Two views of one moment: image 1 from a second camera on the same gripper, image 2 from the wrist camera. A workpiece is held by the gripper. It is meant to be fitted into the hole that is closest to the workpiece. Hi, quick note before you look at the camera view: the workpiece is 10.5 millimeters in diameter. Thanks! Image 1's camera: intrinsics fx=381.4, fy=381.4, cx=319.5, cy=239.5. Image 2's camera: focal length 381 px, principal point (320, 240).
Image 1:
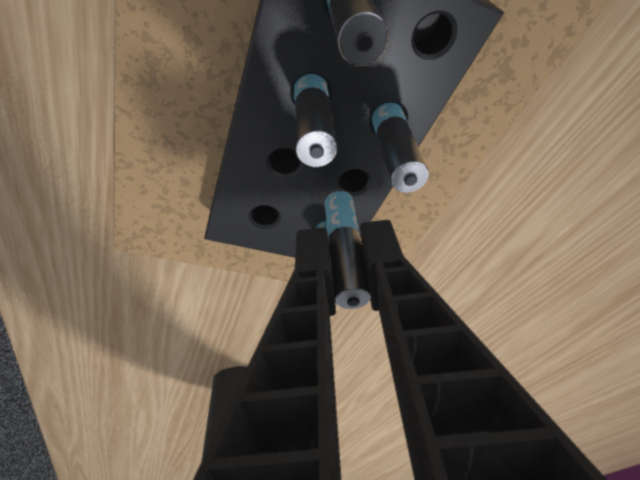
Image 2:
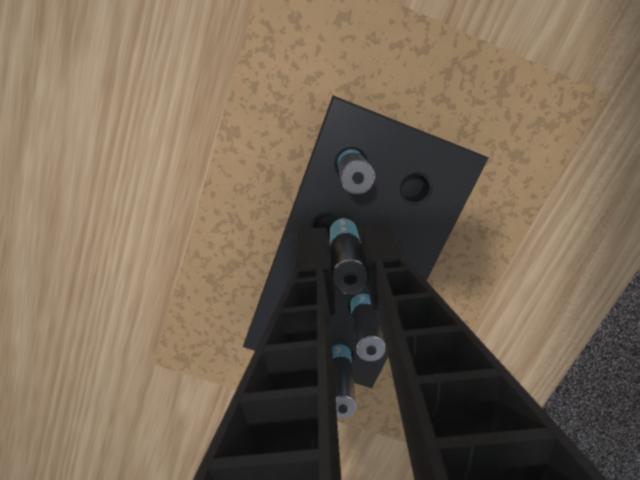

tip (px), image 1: (338, 201)
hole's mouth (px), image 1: (354, 182)
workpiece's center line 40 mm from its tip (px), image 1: (351, 288)
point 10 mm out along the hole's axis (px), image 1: (357, 199)
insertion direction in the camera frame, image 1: [-0.06, -0.72, 0.70]
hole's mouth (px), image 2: (326, 228)
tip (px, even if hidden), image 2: (343, 231)
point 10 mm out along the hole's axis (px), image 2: (326, 235)
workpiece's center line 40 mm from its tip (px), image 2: (349, 272)
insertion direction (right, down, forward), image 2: [0.01, -0.31, 0.95]
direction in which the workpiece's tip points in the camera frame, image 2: [0.01, -0.31, 0.95]
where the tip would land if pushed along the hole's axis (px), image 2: (342, 224)
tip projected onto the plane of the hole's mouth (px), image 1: (336, 186)
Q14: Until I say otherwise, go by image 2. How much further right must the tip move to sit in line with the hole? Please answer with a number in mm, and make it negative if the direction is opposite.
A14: -6.8
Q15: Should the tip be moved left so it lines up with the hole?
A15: yes
